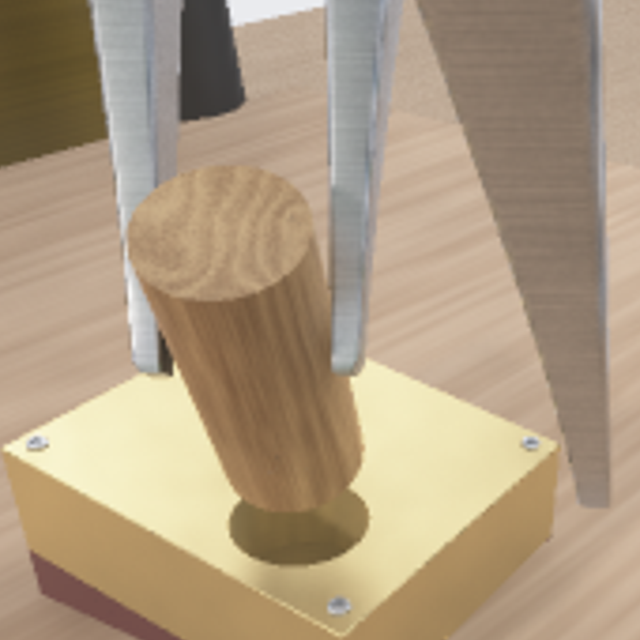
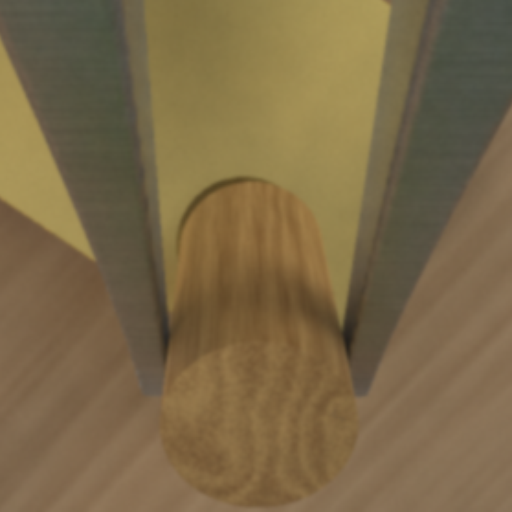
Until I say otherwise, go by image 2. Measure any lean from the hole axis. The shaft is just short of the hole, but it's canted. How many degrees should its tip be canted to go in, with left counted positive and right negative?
+4°

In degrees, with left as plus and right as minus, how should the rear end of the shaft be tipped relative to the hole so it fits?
-4°

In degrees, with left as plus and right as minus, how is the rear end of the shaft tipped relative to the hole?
+4°

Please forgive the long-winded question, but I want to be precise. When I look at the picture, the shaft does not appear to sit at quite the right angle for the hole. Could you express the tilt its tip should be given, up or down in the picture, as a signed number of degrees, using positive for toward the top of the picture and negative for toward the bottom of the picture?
-21°

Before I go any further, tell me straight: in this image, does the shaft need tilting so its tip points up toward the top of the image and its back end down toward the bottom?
No

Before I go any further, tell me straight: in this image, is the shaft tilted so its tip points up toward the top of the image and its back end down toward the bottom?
Yes
